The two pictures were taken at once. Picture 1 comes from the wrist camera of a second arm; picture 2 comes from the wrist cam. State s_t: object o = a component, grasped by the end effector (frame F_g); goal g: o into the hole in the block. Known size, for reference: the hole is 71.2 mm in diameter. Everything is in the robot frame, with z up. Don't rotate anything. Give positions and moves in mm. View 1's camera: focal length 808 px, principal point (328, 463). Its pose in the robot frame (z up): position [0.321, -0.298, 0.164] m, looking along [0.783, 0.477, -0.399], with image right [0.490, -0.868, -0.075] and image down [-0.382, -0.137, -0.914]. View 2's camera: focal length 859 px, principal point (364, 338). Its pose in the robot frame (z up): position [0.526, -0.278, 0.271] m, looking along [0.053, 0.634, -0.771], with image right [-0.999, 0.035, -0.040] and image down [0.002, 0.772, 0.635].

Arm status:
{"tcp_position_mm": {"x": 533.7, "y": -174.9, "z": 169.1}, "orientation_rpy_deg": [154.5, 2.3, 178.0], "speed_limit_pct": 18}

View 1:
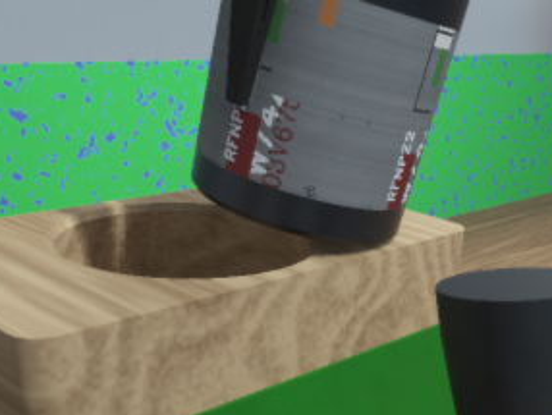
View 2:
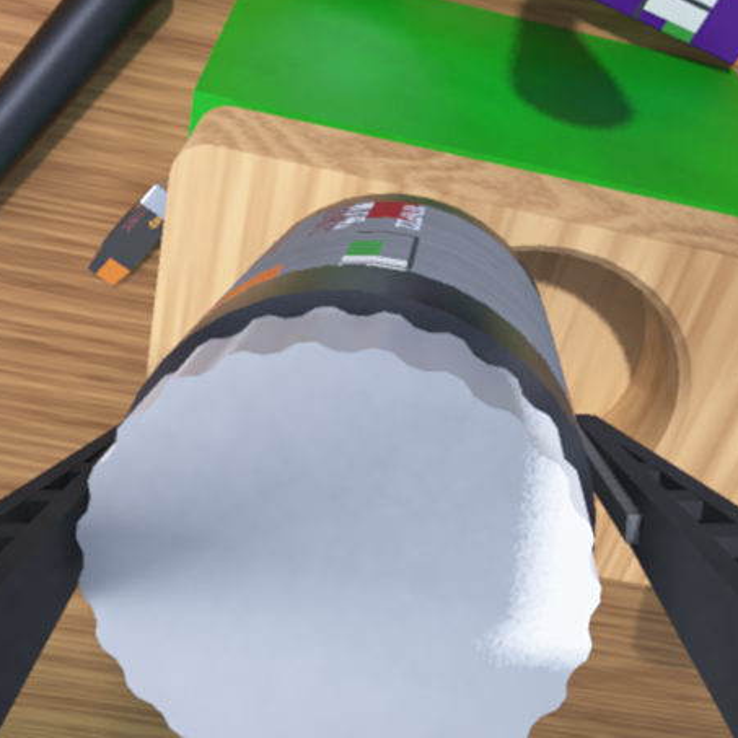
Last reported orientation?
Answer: [154.5, 2.3, 178.0]

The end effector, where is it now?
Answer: {"x": 533.7, "y": -174.9, "z": 169.1}
